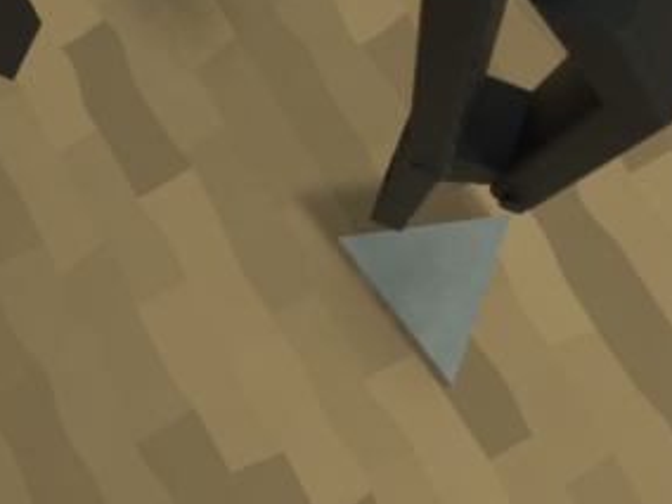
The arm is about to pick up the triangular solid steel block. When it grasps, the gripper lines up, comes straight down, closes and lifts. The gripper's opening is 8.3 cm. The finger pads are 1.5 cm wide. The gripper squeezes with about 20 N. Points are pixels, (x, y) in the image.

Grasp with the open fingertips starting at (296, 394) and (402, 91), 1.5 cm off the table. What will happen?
The fingers miss it, and close on air.
